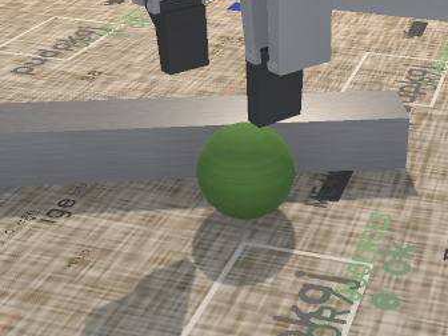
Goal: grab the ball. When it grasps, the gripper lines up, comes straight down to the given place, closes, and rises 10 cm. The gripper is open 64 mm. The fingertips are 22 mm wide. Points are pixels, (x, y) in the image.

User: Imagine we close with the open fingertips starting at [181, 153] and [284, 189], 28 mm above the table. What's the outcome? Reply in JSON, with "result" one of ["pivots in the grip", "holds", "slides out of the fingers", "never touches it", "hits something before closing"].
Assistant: {"result": "holds"}
